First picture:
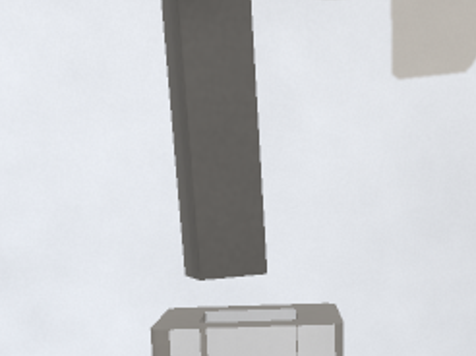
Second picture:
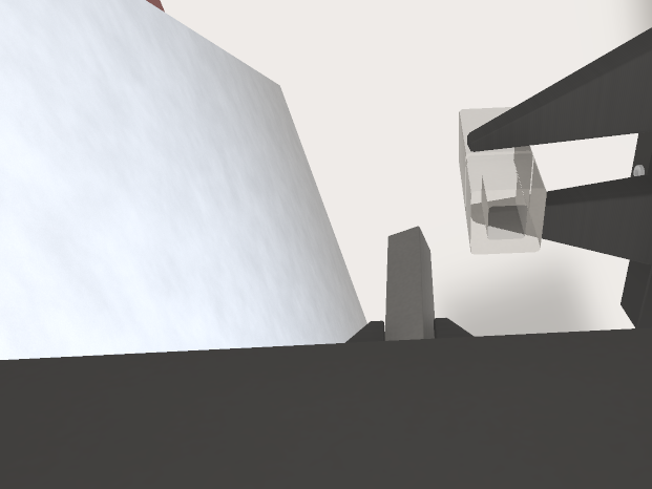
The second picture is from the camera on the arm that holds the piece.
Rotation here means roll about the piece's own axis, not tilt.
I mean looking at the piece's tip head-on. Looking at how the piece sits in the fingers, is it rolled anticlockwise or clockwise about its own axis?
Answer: Clockwise
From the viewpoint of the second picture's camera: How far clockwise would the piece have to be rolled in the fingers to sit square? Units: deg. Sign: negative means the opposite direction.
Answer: 20
